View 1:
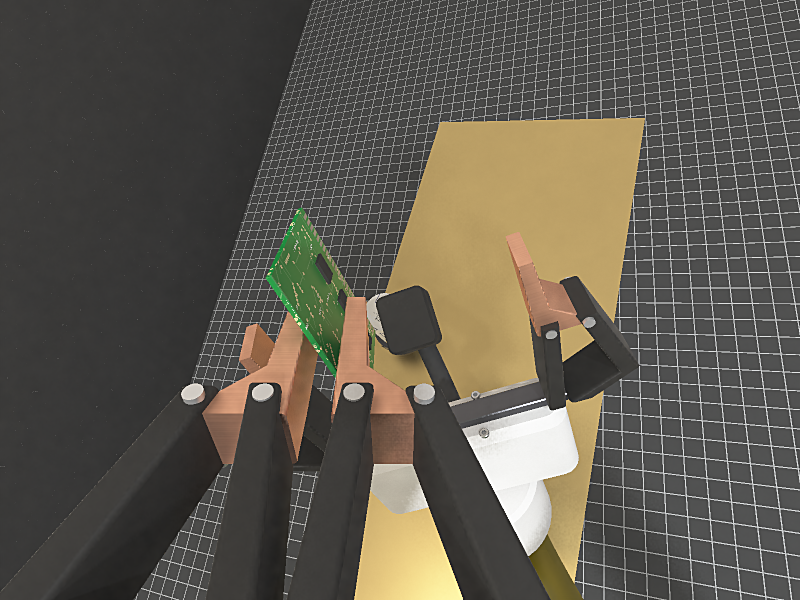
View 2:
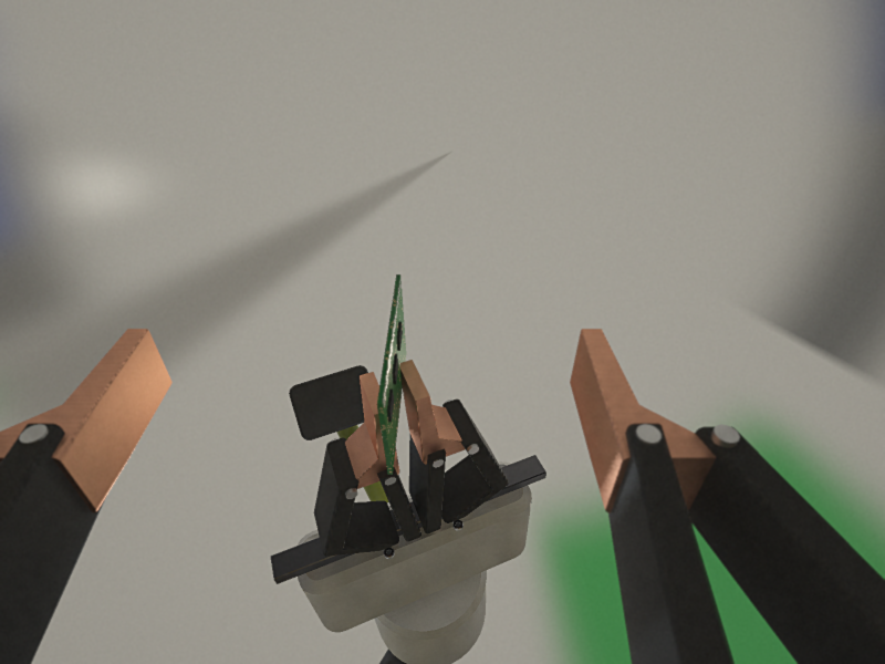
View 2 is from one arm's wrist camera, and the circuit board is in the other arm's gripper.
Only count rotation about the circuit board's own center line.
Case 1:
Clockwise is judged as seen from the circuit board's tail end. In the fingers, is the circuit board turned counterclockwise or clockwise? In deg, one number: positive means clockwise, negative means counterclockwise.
-24

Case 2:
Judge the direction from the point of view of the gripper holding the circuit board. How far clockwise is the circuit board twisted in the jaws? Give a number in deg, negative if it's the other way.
-24

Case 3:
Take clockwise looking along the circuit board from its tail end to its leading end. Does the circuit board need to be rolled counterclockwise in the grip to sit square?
No
